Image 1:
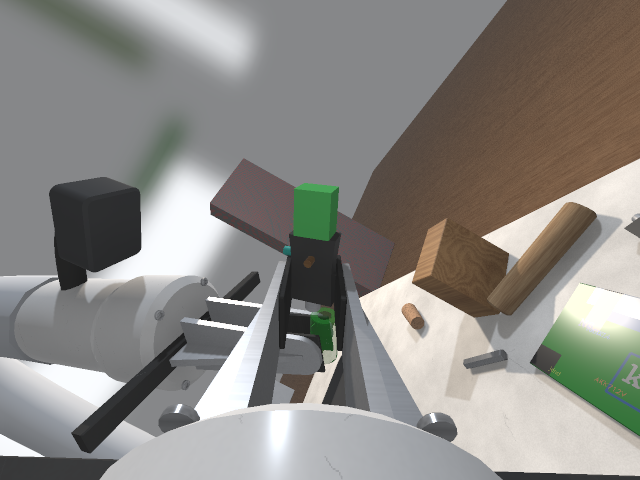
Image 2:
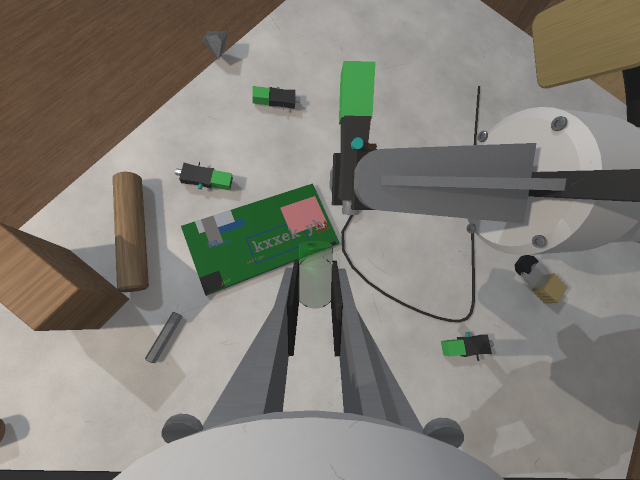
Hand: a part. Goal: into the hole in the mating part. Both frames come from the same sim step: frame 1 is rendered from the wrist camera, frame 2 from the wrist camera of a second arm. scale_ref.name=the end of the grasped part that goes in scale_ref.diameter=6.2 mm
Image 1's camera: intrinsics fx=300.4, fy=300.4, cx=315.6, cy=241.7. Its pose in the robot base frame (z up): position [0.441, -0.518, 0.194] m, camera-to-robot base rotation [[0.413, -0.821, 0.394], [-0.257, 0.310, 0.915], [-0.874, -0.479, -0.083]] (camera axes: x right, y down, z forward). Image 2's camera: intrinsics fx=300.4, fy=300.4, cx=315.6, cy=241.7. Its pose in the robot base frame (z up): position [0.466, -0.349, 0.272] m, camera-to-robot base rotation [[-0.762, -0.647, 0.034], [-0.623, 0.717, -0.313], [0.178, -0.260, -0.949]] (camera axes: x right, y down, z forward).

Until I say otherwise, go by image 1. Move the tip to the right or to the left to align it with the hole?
Right
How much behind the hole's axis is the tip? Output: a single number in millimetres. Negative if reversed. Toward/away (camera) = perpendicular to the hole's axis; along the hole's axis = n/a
-11.5
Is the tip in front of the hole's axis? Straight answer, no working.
Yes
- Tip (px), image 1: [312, 307]
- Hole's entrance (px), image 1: [324, 315]
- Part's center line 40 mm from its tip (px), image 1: [316, 212]
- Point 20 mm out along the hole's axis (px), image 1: [325, 276]
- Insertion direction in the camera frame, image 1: [-0.01, 0.92, 0.38]
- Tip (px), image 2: [350, 214]
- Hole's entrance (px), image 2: [315, 244]
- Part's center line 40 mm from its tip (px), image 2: [355, 97]
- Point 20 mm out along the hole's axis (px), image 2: [316, 191]
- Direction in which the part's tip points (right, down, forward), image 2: [-0.02, 0.98, 0.19]
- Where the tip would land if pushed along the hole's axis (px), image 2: [349, 245]
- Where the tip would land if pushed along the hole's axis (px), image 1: [312, 331]
